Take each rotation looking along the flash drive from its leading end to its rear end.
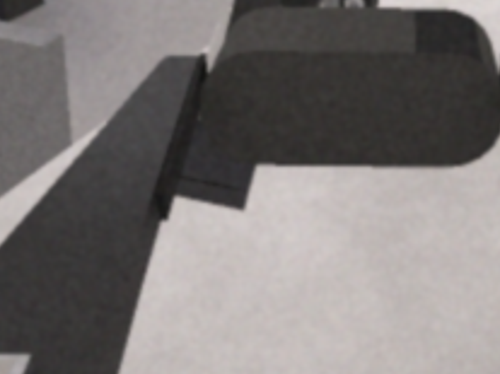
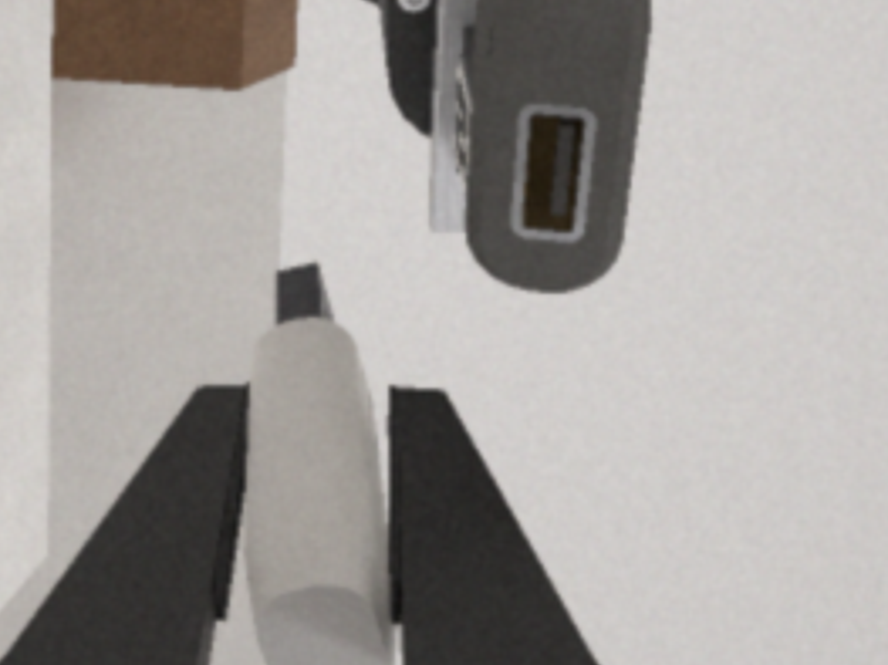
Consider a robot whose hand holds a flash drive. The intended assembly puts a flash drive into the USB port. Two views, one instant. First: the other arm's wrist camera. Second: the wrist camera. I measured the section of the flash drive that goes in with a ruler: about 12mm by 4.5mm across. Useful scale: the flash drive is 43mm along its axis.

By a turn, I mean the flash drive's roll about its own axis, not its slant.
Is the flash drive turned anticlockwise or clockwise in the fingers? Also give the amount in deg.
13.5° clockwise

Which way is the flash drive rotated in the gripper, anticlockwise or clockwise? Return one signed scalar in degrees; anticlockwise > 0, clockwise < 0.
-13.5
